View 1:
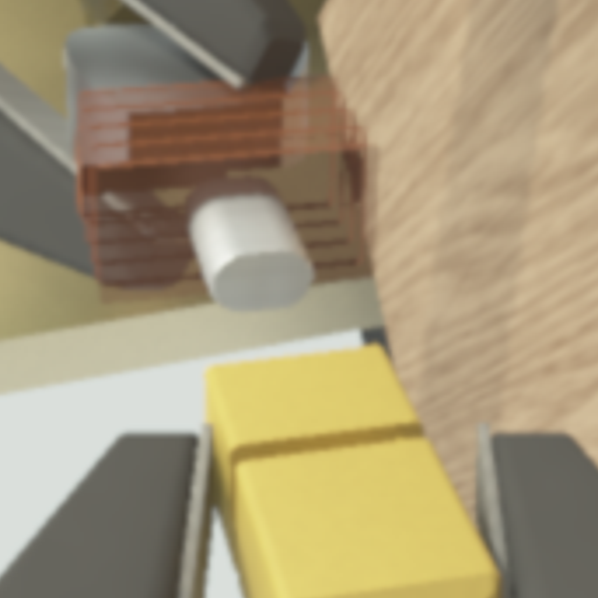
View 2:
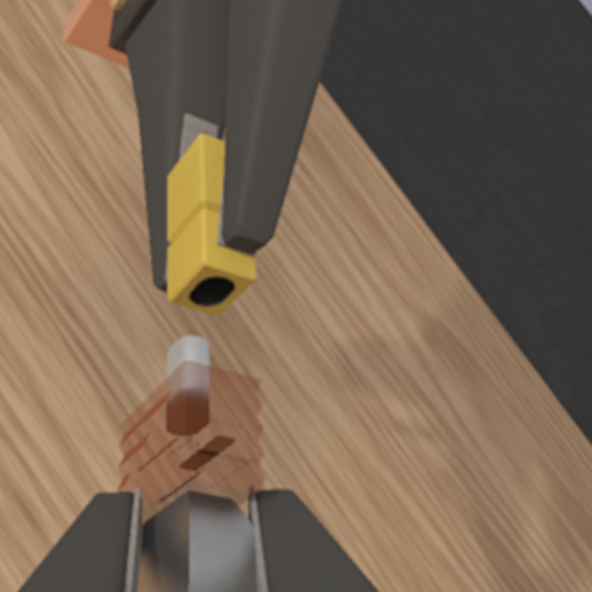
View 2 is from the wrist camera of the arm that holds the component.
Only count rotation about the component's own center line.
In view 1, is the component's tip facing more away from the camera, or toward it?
Toward

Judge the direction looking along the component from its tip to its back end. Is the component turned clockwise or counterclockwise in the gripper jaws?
Counterclockwise

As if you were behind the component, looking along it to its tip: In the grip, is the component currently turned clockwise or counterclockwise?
Clockwise

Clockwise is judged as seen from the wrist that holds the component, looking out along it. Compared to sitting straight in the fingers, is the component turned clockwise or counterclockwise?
Clockwise
